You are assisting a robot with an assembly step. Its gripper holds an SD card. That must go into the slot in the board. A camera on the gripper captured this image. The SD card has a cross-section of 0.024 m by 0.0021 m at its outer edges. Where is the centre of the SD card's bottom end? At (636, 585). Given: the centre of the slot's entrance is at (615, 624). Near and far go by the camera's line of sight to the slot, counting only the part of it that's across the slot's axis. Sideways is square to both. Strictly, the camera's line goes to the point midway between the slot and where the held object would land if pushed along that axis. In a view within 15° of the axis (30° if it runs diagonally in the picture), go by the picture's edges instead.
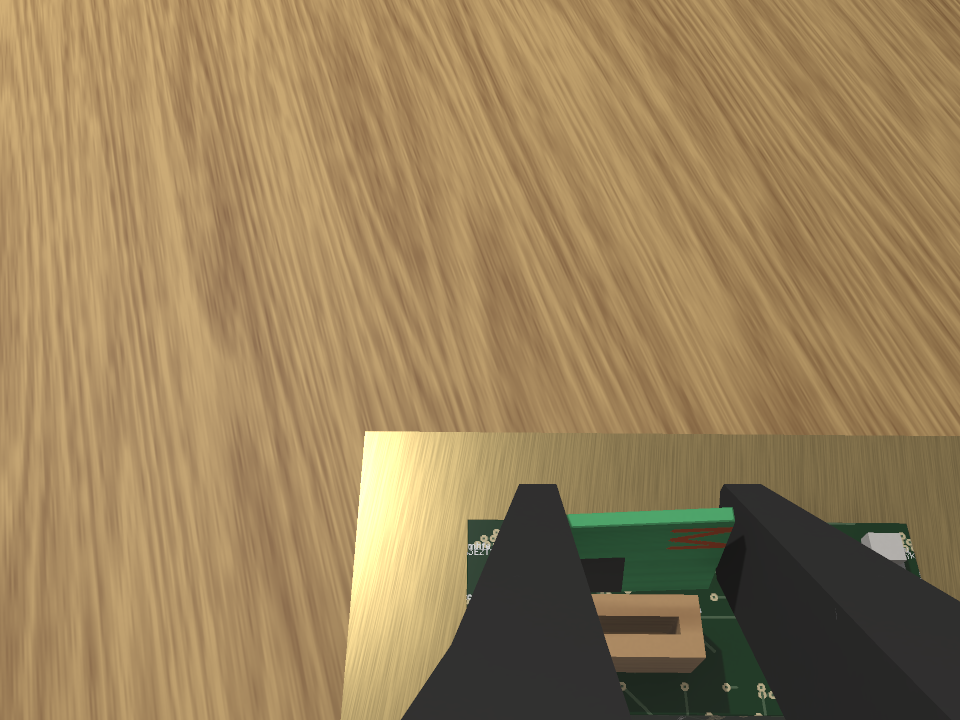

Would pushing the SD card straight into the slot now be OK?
Not yet. Swing the SD card's top 5° right and 4° away from the camera, pivoting on its leading end. Then guide it straight in.

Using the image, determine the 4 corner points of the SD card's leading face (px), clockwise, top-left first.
(566, 581), (706, 577), (708, 589), (566, 593)

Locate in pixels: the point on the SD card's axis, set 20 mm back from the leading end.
(642, 546)

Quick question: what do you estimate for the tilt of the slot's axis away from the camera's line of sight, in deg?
17

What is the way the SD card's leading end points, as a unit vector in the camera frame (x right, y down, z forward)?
[0.11, 0.52, 0.85]

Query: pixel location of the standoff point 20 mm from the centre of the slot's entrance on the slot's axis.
(631, 595)

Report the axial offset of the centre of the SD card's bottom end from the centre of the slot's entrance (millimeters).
27

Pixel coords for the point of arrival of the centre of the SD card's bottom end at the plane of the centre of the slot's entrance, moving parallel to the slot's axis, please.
(614, 625)
